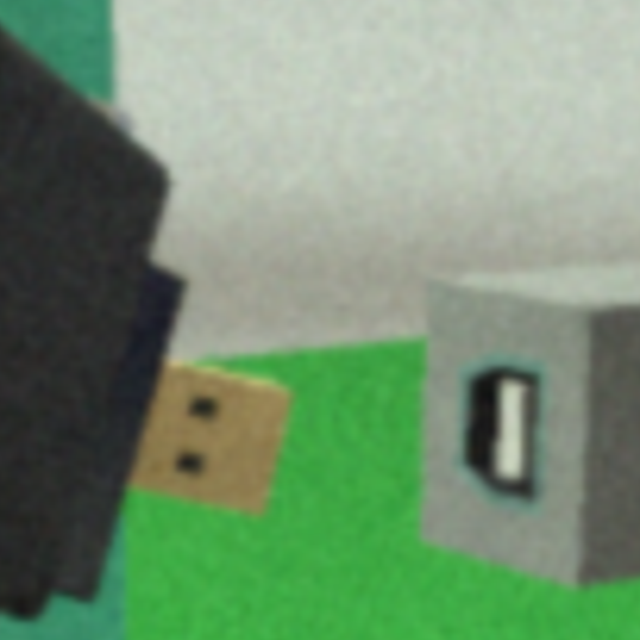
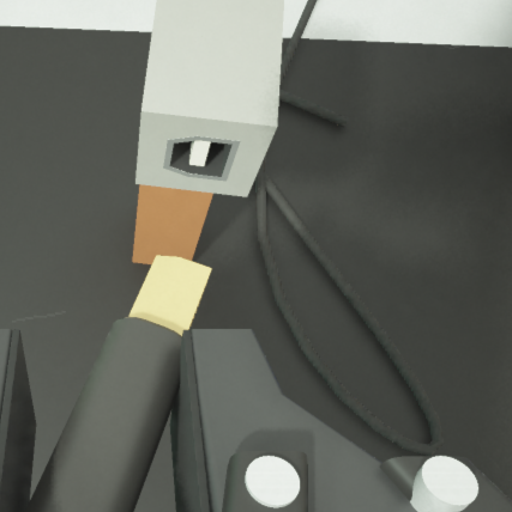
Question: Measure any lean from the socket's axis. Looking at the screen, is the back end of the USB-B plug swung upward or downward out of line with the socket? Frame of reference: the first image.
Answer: upward
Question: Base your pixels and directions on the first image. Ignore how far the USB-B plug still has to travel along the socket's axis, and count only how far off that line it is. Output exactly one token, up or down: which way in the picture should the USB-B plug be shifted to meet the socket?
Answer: down
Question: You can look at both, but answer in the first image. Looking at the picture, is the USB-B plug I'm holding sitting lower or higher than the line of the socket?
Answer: higher
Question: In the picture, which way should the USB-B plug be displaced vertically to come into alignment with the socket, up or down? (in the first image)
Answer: Down
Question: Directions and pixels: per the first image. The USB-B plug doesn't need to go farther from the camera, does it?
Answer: No, it doesn't.
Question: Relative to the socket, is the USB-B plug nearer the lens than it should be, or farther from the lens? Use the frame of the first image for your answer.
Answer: Farther
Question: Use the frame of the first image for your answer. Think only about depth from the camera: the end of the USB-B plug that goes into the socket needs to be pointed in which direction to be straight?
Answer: Away from the camera
